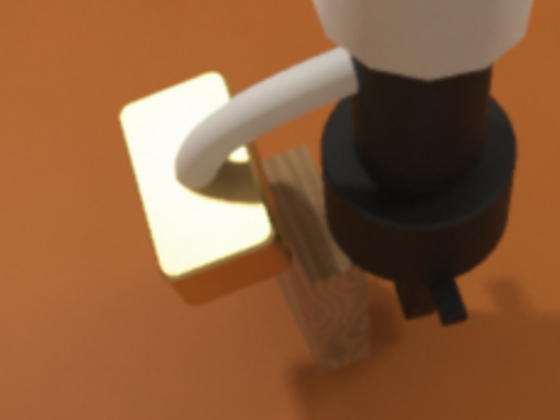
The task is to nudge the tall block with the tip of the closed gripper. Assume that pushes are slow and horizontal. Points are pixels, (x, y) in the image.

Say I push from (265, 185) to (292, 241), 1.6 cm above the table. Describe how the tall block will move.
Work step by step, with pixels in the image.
In the image, it goes mostly down.
The center of mass is at (313, 263). Projected to the push's height, it's at (316, 289).
The push's line passes through the center of mass.
Pushing down, through the center of mass, slides it with almost no turn.
Answer: It slides along with almost no turn.
